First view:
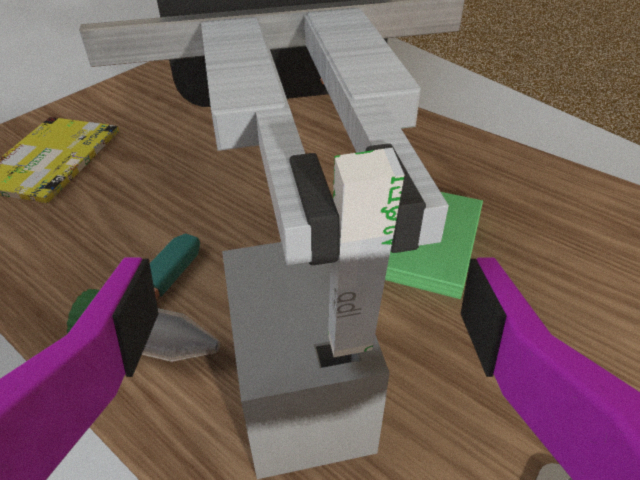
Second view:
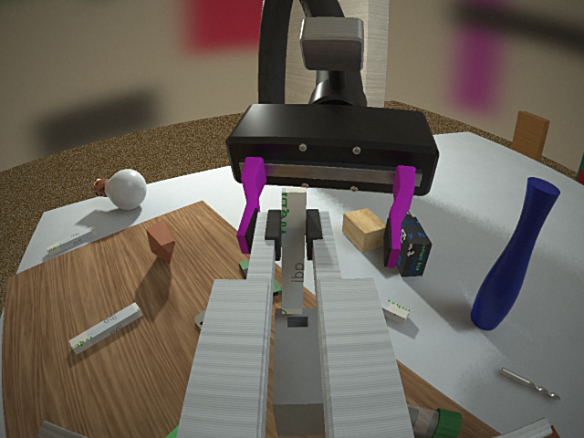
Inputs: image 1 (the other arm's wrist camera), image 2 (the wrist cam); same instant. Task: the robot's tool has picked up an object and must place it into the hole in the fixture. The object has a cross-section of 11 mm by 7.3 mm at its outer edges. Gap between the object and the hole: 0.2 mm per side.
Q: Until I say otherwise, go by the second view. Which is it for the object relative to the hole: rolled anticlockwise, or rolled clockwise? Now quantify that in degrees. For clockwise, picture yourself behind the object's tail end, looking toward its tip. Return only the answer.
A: 1 degree clockwise
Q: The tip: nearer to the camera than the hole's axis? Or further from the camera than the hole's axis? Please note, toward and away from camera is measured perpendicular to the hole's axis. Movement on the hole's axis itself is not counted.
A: Further
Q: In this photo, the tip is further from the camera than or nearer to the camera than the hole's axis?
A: Further
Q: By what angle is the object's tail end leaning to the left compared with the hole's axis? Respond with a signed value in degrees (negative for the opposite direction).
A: -1
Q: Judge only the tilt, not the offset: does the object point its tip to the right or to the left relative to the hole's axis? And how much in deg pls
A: 1 degree left
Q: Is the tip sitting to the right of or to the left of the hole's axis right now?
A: Left
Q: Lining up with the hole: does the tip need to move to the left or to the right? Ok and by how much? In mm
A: 3 mm right
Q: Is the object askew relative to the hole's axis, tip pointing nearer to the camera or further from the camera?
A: Nearer
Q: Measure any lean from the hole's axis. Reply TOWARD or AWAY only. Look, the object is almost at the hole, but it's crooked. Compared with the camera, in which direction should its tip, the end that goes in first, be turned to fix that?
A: AWAY
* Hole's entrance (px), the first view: (337, 352)
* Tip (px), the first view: (349, 342)
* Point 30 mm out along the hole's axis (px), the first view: (339, 283)
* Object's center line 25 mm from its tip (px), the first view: (355, 294)
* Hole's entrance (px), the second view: (297, 321)
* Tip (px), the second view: (292, 309)
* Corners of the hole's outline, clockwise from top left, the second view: (287, 316), (307, 315), (308, 326), (287, 326)
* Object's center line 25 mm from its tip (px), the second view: (292, 271)
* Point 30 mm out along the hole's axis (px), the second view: (297, 283)
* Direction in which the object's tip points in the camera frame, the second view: [-0.01, 0.92, 0.39]
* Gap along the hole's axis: 7 mm
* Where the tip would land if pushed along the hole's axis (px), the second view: (292, 318)
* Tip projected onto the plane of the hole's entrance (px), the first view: (349, 357)
